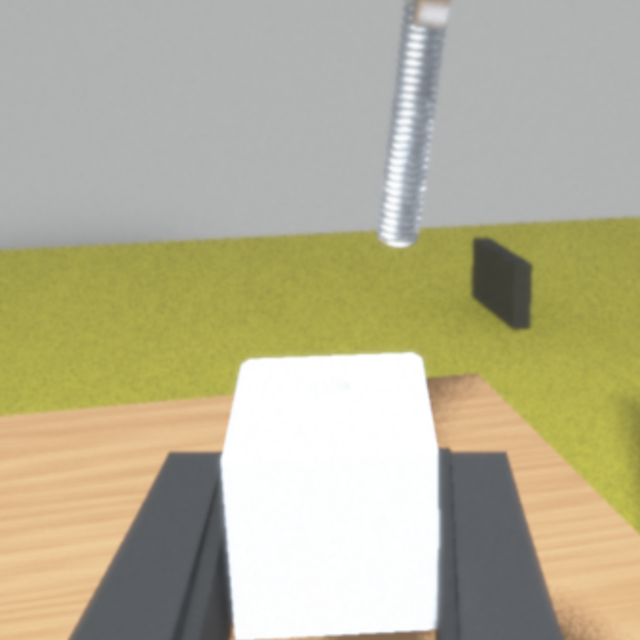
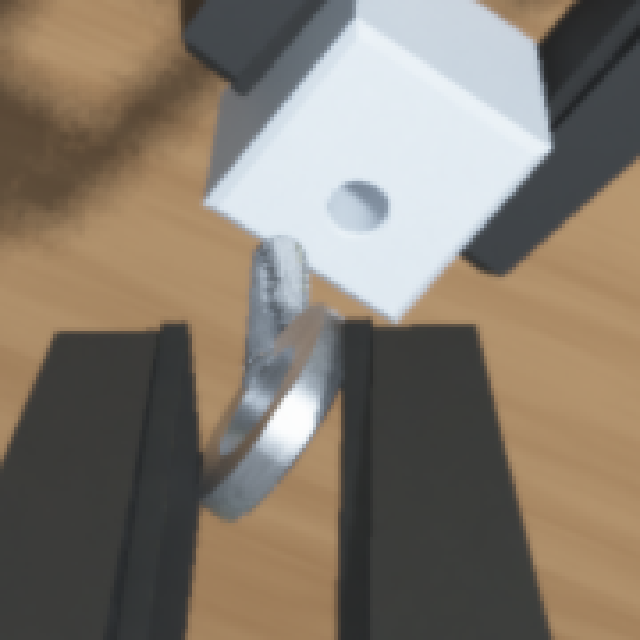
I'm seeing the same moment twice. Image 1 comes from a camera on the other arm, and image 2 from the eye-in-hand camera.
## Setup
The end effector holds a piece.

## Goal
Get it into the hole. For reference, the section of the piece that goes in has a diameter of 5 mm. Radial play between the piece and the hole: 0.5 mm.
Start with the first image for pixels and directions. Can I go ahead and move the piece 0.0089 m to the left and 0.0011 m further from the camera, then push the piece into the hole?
No. Tilt the piece's back end 7° to the left and 13° further from the camera, pivoting on its tip. Then make that move, and push it straight in.
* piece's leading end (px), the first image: (397, 237)
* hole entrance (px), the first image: (327, 383)
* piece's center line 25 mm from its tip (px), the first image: (422, 34)
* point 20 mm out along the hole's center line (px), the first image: (320, 229)
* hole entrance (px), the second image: (357, 209)
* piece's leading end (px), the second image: (280, 260)
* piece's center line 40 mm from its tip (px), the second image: (272, 444)
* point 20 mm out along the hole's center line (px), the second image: (354, 326)
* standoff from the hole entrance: 0.0192 m
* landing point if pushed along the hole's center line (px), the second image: (290, 153)
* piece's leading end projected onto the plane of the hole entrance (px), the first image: (400, 385)

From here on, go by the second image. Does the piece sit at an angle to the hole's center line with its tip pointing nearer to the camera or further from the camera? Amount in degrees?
further, 14°

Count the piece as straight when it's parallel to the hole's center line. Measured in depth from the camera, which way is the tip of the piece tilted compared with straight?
Away from the camera
